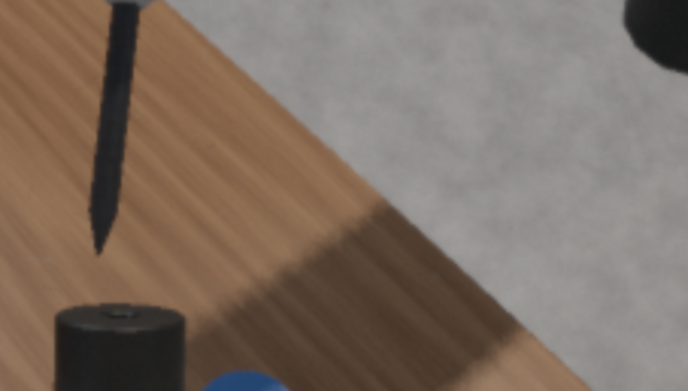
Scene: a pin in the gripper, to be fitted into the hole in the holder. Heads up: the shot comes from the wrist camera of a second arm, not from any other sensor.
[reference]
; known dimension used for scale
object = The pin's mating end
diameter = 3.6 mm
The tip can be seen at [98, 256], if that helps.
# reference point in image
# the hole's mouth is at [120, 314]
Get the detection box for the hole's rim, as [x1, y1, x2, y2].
[104, 311, 137, 317]
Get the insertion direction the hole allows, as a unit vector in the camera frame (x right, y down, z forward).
[-0.02, 1.00, 0.02]
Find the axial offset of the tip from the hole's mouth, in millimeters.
7 mm
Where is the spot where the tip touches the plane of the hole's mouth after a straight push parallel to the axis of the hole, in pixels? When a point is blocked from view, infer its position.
[97, 311]
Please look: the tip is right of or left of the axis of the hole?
Left
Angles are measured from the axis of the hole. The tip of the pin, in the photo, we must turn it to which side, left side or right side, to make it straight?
right
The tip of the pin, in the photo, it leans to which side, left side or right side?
left
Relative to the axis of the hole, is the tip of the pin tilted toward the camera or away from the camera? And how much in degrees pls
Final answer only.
Toward, 7.8°
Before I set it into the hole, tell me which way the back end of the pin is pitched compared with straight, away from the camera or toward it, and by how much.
Away from the camera by 7.8°
